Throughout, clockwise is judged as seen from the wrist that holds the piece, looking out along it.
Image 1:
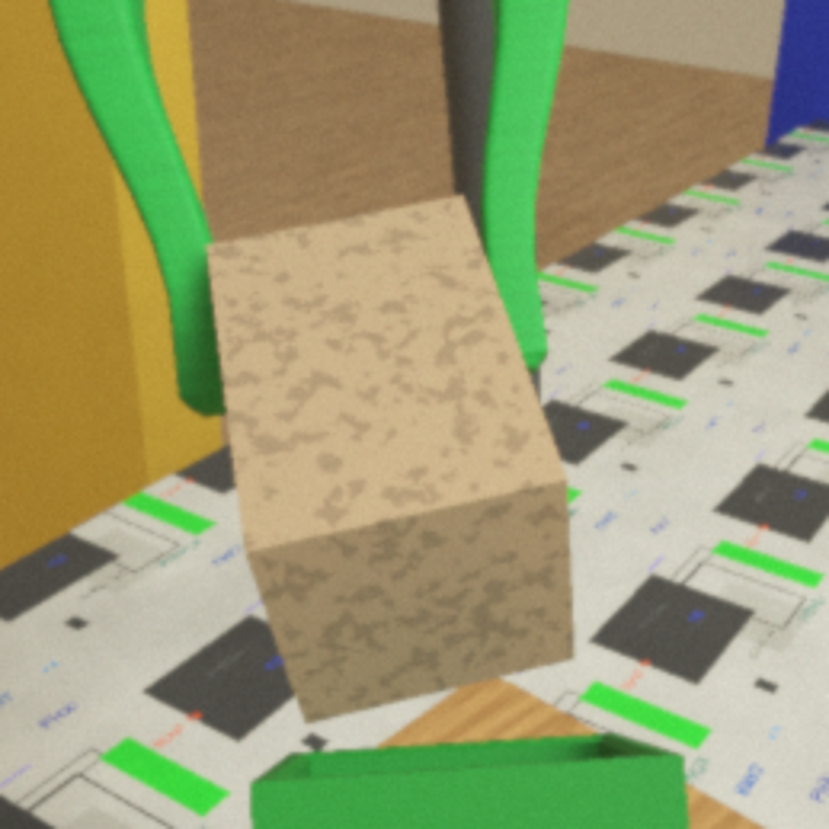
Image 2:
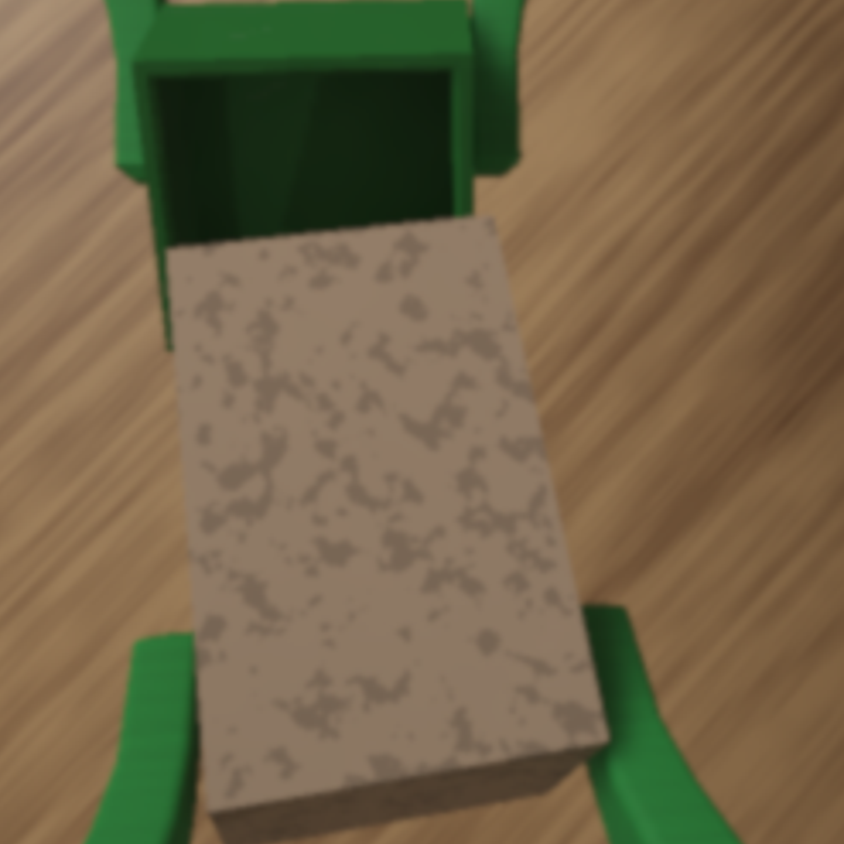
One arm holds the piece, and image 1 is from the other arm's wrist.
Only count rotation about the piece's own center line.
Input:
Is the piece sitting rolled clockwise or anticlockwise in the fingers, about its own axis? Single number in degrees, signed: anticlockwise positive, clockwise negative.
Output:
-2
